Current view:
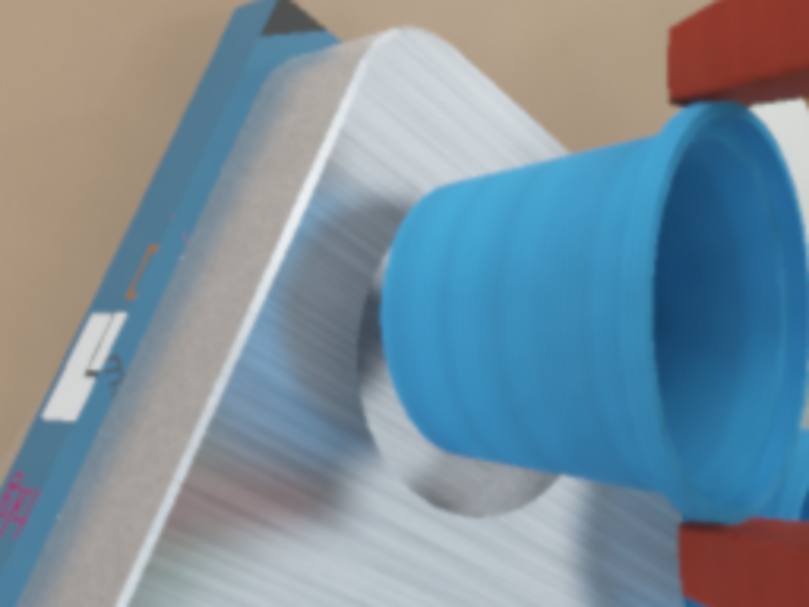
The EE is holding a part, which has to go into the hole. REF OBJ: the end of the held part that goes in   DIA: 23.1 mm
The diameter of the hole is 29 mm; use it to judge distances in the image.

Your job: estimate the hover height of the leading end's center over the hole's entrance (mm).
4
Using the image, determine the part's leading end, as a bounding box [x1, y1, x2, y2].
[381, 182, 542, 456]
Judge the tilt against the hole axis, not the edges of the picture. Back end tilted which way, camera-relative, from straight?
Away from the camera.
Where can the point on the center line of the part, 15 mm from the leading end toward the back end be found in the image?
(624, 317)
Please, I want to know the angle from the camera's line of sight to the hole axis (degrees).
41
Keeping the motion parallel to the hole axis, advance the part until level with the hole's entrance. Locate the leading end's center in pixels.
(436, 321)
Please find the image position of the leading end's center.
(469, 320)
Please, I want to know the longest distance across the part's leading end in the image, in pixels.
274
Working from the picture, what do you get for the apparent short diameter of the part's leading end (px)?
160
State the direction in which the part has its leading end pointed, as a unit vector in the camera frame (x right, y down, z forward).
[-0.88, -0.03, 0.48]
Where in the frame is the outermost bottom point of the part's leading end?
(472, 455)
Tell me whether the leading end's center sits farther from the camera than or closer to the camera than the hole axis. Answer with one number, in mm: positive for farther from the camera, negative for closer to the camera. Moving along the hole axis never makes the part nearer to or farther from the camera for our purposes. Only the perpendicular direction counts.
-6
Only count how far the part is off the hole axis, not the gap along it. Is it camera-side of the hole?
Yes.
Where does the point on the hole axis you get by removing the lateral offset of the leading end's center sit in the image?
(523, 359)
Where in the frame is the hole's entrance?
(489, 359)
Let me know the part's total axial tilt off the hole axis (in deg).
14
